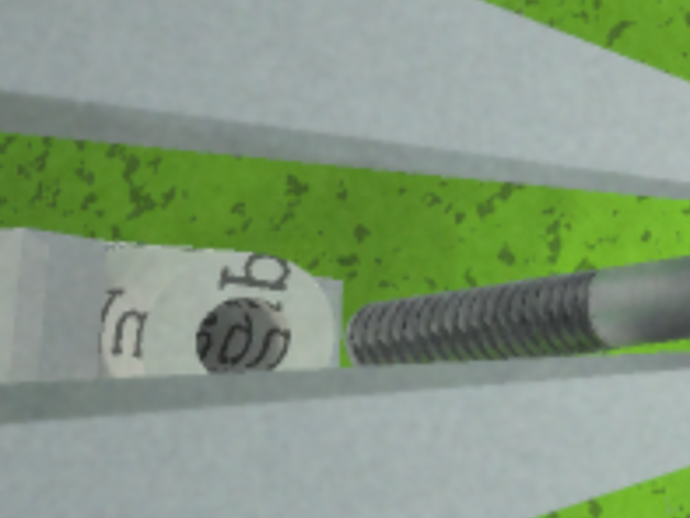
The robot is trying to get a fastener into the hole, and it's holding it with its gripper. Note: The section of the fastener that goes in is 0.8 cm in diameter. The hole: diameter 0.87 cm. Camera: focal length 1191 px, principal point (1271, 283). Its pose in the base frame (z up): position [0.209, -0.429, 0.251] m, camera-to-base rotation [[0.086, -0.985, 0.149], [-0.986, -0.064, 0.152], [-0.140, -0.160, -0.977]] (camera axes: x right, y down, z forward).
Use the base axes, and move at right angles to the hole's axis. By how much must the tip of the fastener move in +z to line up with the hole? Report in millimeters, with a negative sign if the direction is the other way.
-1.5

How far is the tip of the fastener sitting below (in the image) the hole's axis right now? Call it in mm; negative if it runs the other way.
-0.9

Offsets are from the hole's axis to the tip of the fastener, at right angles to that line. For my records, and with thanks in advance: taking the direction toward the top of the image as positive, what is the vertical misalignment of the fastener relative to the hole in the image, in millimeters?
+0.9 mm

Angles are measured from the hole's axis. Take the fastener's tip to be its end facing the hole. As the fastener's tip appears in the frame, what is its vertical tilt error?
Tip tilted down

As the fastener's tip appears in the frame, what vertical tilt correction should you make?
Tip tilted up

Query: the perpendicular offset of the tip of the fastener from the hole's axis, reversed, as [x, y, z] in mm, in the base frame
[-0.9, -0.2, -1.5]

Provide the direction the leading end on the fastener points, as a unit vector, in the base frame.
[-0.22, 0.97, 0.05]

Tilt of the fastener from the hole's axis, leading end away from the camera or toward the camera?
Toward

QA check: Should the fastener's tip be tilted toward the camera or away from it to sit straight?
The tip should be tilted 10° away from the camera.

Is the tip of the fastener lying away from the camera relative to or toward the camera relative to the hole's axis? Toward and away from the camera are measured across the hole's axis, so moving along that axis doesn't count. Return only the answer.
Toward
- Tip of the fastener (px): (377, 343)
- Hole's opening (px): (244, 339)
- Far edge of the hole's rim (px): (289, 344)
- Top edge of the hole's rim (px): (253, 297)
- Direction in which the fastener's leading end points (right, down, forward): [-0.99, 0.14, 0.06]

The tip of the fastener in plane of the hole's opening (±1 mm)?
No
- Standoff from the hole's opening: 19.4 mm
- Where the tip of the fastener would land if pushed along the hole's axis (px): (229, 328)
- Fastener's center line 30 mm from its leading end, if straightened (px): (633, 370)
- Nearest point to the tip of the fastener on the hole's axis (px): (390, 355)
